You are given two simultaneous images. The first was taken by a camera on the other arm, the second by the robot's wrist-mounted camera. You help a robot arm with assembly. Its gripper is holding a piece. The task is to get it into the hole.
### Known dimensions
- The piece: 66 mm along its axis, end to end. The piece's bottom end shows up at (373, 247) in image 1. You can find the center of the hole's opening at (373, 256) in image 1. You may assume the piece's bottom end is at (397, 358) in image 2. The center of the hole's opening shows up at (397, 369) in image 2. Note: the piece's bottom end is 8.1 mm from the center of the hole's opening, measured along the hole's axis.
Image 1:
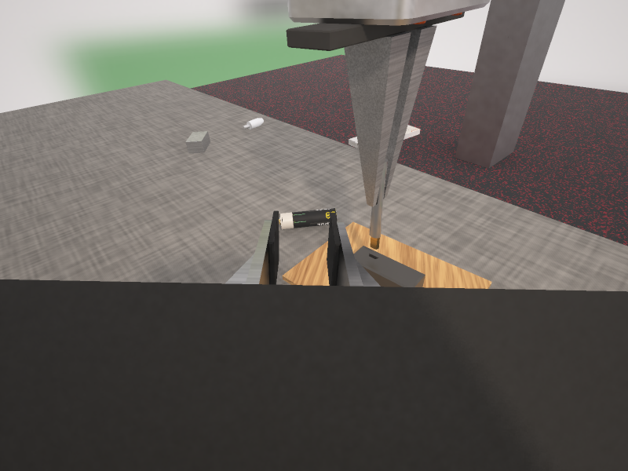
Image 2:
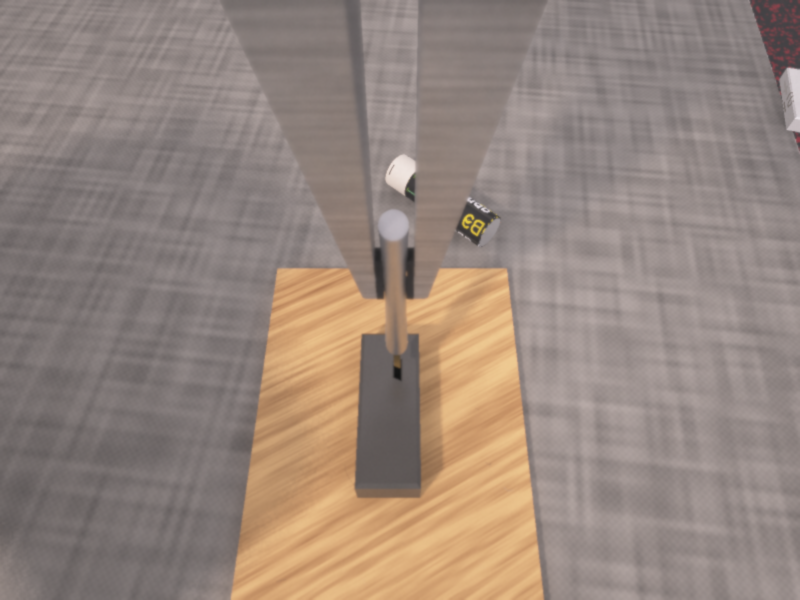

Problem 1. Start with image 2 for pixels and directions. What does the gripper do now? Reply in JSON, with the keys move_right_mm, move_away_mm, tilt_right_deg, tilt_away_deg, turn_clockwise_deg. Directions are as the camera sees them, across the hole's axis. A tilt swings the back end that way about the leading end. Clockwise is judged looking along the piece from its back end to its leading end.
{"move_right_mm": 0.0, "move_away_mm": 0.0, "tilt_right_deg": 0, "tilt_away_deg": 0, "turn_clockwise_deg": 0}
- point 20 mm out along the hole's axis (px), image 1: (375, 234)
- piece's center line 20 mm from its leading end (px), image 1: (375, 224)
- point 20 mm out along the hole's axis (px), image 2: (396, 341)
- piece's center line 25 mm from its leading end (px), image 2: (396, 319)
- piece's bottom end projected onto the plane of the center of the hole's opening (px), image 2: (397, 369)
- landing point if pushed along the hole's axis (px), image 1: (373, 256)
